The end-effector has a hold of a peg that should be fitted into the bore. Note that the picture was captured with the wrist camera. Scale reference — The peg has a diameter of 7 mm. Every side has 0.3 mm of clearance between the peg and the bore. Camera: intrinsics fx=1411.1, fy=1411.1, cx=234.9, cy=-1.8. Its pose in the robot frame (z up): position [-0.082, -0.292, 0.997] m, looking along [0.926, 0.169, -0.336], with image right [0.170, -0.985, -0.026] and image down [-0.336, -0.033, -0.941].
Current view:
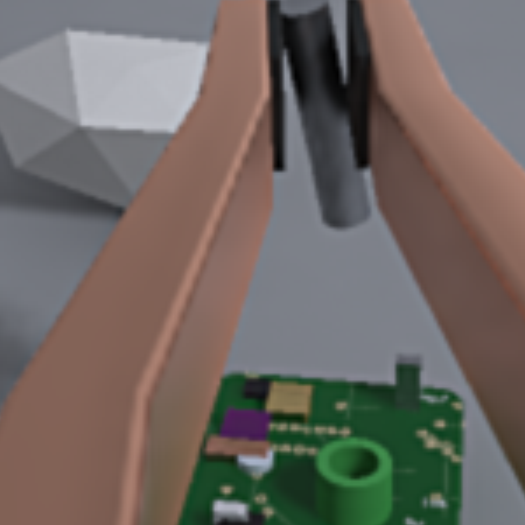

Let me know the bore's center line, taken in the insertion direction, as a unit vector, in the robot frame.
[0.00, 0.00, -1.00]
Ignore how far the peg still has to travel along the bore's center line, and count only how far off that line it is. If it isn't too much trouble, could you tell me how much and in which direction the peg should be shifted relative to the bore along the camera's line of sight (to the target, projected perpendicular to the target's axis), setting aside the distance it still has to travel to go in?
3.9 mm toward the camera
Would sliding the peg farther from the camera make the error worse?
Yes
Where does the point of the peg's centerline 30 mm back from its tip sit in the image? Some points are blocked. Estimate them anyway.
[306, 25]
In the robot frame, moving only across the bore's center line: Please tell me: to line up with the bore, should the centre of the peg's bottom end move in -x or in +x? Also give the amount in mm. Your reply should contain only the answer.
-x, 3.7 mm
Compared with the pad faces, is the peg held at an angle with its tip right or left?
Right
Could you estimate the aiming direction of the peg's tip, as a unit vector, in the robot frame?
[0.11, -0.17, -0.98]
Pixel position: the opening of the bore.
[354, 461]
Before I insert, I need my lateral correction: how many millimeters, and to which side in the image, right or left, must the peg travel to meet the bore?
1.1 mm, right
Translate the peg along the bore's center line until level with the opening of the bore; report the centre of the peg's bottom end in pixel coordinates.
[346, 444]
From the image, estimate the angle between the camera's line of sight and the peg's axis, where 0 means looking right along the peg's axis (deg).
56.8°
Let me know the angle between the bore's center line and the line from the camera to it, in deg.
52.2°
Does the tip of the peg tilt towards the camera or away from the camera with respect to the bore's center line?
Away
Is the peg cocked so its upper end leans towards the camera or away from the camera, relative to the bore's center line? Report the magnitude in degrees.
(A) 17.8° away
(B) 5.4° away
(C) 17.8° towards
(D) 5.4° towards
D
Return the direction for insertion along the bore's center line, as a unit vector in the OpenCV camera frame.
[0.03, 0.94, 0.34]
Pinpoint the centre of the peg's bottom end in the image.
[346, 214]
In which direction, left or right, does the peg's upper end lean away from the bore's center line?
Left
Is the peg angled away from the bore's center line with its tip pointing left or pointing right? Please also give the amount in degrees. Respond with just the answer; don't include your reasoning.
Right, 10.1°
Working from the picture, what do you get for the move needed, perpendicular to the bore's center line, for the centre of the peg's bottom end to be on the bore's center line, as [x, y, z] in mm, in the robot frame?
[-3.7, -1.5, 0.0]
